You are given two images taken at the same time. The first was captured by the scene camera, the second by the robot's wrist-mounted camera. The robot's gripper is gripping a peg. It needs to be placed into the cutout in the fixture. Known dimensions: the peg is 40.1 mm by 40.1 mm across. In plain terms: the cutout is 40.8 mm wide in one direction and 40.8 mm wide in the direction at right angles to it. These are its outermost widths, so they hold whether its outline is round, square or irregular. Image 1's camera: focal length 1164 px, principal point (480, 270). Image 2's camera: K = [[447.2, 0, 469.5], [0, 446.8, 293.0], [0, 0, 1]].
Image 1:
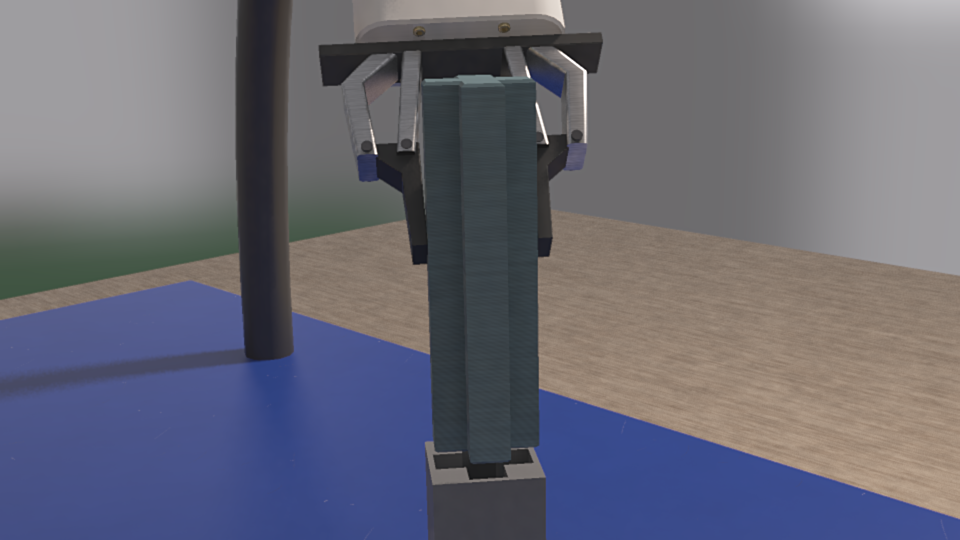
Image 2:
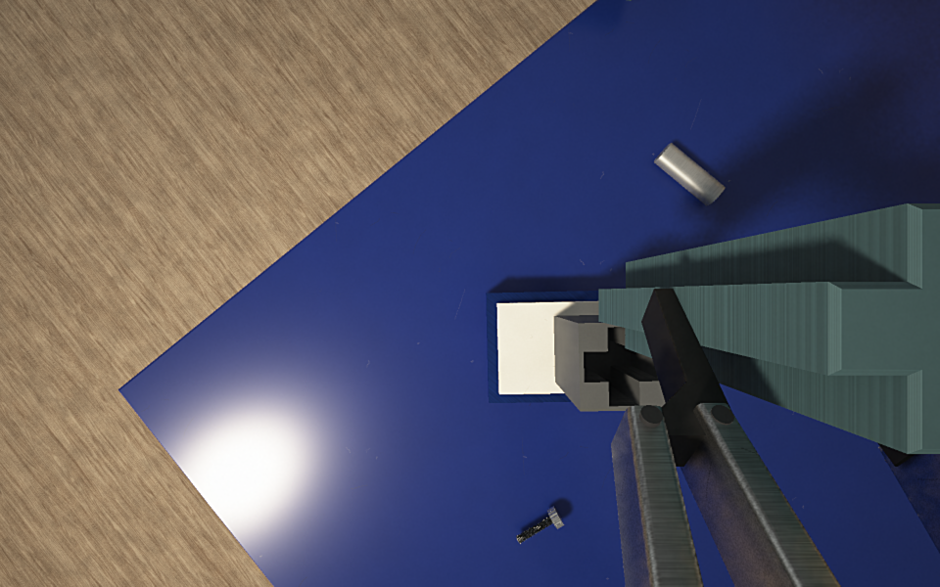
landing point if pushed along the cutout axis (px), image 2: (626, 304)
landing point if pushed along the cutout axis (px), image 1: (486, 491)

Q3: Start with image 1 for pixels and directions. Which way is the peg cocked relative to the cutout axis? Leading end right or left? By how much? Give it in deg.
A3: 0.0°
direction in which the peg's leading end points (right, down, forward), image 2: [0.02, 0.00, 1.00]
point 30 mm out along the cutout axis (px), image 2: (645, 377)
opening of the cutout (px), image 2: (623, 366)
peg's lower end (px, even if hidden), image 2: (640, 305)
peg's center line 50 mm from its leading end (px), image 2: (691, 309)
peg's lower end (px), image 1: (485, 443)
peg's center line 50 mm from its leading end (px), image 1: (482, 319)

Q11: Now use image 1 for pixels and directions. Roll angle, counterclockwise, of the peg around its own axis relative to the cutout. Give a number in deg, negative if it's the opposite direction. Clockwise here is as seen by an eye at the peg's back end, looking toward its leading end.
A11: -1.3
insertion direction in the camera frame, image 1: [0.02, 0.97, 0.24]
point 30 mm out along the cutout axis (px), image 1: (481, 390)
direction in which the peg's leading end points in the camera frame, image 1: [0.02, 0.97, 0.24]

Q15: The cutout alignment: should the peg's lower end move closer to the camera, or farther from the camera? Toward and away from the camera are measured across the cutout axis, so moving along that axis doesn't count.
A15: farther

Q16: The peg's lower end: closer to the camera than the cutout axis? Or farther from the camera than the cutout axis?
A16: closer

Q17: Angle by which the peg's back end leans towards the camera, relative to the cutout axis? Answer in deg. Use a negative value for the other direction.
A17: 0.0

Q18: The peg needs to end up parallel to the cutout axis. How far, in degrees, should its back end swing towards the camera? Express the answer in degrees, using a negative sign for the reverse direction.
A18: 0.0
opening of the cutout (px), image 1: (482, 458)
